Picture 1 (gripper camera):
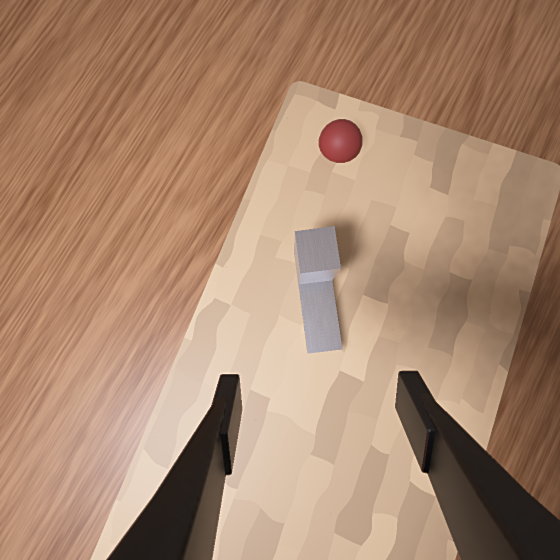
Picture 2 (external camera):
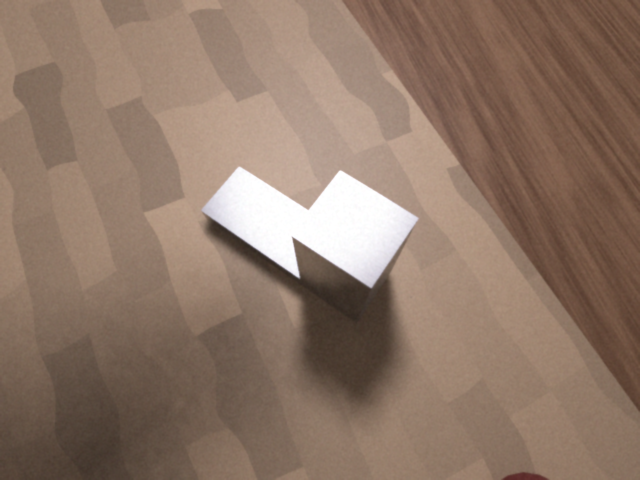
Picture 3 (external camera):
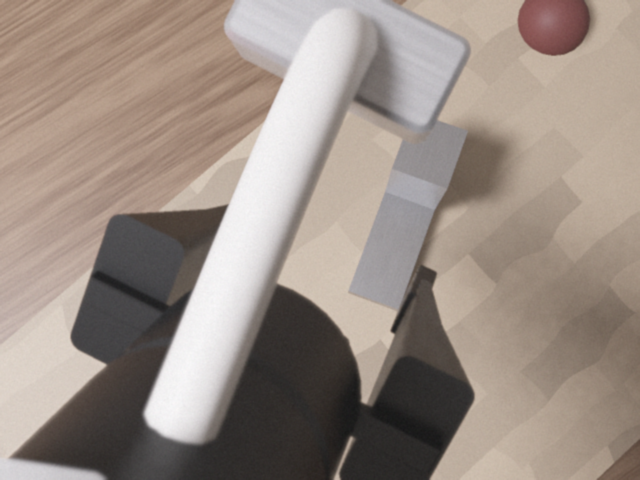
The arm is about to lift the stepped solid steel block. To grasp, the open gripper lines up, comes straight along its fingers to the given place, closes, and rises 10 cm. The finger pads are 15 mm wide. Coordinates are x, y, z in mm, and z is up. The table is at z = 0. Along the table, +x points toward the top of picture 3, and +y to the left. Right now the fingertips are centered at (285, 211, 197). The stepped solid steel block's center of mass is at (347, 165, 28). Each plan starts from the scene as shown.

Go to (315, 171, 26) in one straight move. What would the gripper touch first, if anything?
Nothing

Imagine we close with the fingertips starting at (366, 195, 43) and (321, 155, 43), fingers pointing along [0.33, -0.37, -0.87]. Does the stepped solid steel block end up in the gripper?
No.

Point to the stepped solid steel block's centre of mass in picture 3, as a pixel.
(414, 187)

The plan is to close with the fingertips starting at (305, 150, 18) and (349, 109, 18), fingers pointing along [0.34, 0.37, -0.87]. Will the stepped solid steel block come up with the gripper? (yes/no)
no

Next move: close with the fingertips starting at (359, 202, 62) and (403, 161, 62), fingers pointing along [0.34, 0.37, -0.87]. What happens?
It slips out of the fingers as they lift.

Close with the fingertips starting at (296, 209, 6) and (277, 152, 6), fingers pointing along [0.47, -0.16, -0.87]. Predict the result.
It swings in the fingers, since they grip too far from its center of mass.

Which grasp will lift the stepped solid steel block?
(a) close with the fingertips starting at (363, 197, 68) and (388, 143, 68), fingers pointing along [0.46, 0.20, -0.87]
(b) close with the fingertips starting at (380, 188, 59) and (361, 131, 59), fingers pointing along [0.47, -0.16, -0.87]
(b)

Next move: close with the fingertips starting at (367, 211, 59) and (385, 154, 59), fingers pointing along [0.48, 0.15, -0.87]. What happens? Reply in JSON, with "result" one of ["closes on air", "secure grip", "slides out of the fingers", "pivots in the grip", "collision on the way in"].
{"result": "collision on the way in"}

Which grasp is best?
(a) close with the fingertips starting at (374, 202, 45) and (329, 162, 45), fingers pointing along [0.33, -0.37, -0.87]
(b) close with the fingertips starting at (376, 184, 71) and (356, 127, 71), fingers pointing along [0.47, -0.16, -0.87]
(b)

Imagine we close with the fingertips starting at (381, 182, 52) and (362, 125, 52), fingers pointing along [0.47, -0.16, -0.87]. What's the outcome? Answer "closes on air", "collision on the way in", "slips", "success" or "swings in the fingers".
success
